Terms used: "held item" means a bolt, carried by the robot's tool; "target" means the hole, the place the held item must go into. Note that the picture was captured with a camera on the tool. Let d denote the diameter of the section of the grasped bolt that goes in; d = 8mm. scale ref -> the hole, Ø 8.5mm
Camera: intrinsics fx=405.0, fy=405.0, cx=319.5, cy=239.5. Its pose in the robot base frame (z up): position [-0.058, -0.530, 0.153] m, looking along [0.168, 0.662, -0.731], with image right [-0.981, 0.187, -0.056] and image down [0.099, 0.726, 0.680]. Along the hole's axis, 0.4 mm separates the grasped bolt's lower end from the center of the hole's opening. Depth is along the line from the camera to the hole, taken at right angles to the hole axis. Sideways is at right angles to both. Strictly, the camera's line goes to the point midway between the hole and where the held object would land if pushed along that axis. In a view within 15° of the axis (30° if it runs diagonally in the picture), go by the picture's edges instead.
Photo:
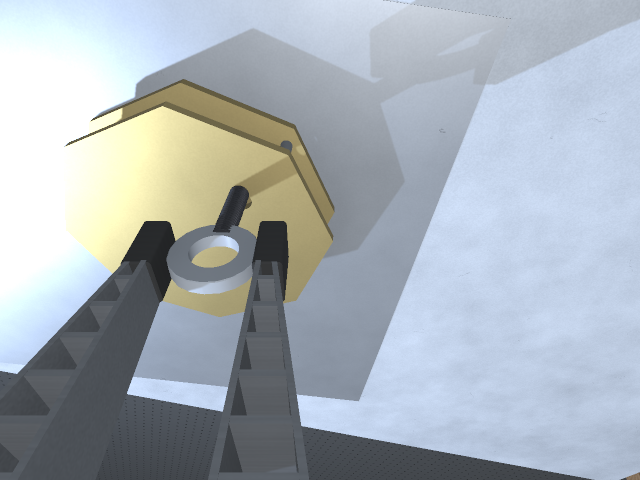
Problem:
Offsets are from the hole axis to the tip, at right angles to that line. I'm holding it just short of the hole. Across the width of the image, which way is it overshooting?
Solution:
To the left.
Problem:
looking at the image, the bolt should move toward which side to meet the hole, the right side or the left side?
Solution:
the right side
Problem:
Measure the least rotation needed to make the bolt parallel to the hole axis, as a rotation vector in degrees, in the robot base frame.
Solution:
[-4, 1, 0]
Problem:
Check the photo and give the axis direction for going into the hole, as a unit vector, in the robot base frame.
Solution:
[0.00, 0.00, -1.00]
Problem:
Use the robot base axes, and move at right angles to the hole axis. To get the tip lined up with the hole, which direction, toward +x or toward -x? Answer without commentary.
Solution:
+x
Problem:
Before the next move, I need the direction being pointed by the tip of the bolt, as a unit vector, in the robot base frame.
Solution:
[0.02, 0.07, -1.00]
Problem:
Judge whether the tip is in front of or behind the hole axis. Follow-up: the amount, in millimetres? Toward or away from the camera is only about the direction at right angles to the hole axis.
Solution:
4 mm in front
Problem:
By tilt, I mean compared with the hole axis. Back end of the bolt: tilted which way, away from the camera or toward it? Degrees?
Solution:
Toward the camera, 4°
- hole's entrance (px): (241, 201)
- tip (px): (239, 193)
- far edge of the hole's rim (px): (238, 208)
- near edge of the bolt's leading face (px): (242, 185)
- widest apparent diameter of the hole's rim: 21 px
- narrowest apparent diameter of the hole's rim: 16 px
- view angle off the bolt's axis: 35°
